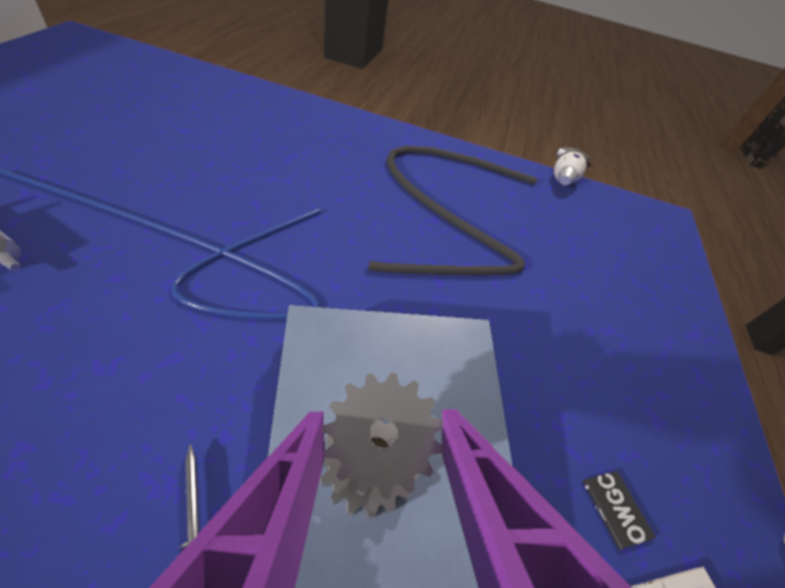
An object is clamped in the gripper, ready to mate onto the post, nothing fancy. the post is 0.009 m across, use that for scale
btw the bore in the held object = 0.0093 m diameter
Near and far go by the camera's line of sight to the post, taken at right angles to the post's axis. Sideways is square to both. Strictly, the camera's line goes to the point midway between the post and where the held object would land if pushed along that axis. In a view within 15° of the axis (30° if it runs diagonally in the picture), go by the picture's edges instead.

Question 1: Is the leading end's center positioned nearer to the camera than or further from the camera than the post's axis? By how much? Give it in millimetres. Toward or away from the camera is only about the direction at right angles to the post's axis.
further, 4.4 mm
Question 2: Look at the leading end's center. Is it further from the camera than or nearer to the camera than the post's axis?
further
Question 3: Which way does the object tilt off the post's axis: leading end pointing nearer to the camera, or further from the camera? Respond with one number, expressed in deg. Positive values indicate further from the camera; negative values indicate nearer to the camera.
+16
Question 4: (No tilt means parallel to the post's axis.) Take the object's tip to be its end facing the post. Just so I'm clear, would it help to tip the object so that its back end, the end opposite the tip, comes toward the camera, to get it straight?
No
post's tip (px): (376, 449)
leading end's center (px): (383, 433)
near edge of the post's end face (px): (370, 461)
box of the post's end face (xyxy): [363, 436, 389, 463]
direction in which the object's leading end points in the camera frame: [-0.02, 0.29, 0.96]
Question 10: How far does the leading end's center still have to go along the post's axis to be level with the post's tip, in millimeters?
Can't tell exactly when looking along the axis: roughly 3 to 19 mm. A look from the side would settle it.
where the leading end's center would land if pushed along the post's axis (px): (381, 437)
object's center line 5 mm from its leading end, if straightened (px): (385, 429)
